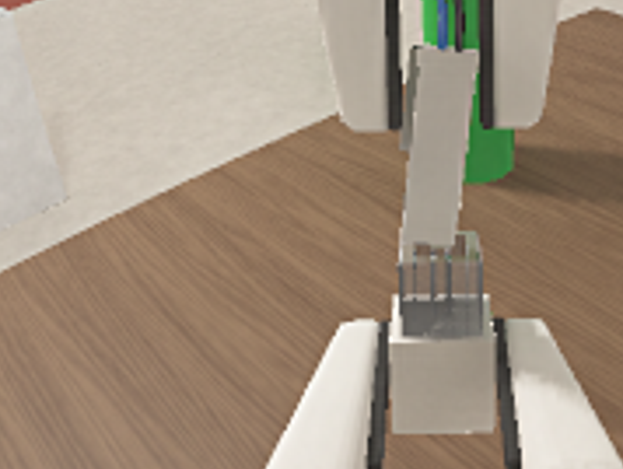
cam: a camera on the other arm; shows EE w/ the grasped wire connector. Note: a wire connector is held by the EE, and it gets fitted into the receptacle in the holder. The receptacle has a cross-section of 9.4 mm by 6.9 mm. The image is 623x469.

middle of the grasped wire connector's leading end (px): [429, 235]
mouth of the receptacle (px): [440, 245]
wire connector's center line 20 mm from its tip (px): [447, 75]
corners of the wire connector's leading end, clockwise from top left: [407, 221], [456, 228], [453, 249], [399, 242]
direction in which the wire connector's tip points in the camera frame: [-0.11, 0.94, 0.32]
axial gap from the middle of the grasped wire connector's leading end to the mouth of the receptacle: 3 mm
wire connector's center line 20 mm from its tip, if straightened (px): [425, 74]
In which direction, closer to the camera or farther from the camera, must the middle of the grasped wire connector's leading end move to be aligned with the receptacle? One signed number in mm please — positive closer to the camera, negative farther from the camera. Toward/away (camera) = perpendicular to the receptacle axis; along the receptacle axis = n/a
-5
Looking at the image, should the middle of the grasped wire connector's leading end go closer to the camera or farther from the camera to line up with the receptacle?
farther
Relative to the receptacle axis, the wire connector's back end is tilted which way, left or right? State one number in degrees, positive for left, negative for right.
-8
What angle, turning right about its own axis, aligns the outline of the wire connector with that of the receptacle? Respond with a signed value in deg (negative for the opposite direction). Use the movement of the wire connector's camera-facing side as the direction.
4
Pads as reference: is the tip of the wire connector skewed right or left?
left
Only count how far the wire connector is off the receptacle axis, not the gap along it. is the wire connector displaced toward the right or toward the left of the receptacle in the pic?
toward the left
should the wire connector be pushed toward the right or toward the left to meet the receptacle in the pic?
toward the right
